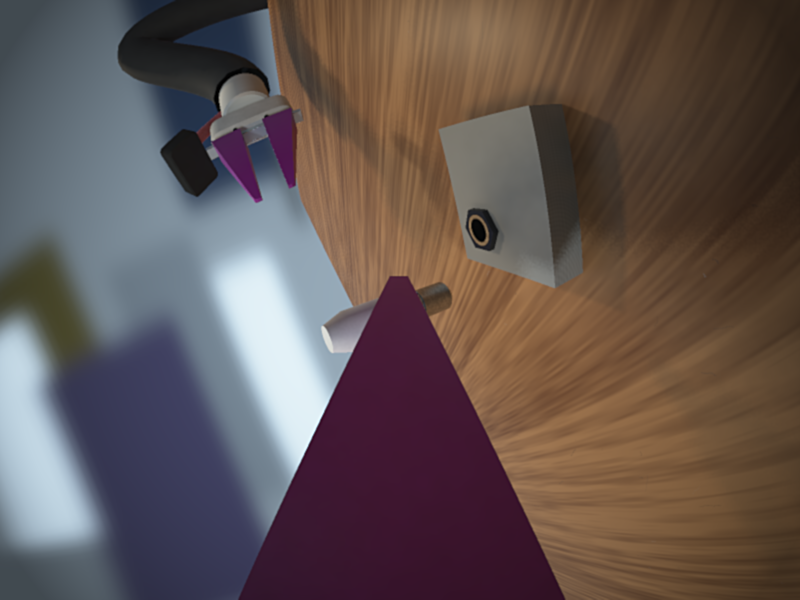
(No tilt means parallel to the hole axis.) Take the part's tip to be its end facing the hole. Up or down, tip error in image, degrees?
Down 3°
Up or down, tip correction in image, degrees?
Up 3°
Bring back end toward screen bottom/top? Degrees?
Toward screen bottom, 3°
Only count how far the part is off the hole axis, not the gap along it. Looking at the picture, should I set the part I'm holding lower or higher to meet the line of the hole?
higher
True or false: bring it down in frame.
False
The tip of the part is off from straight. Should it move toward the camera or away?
toward
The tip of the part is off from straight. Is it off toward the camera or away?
away
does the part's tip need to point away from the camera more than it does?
no
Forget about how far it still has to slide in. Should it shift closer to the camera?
No
